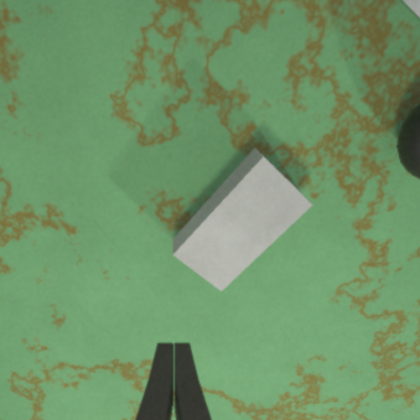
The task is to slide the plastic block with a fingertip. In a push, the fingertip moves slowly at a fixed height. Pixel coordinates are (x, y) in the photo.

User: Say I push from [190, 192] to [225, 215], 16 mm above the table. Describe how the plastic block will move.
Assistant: It slides along with almost no turn.
